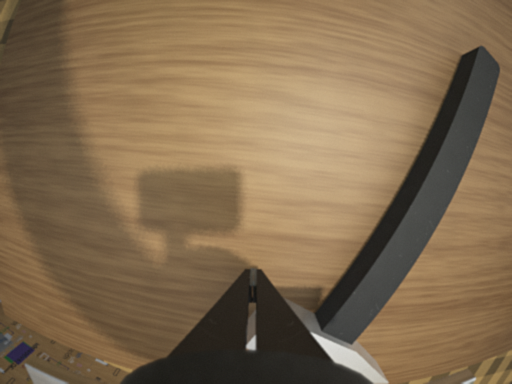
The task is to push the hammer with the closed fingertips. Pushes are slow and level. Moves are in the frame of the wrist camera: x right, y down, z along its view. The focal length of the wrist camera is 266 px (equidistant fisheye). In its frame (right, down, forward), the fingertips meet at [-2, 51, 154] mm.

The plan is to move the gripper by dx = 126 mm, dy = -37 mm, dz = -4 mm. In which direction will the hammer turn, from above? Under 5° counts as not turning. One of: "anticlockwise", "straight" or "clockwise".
clockwise

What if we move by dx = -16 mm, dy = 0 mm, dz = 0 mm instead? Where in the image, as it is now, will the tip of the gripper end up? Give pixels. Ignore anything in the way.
[226, 275]
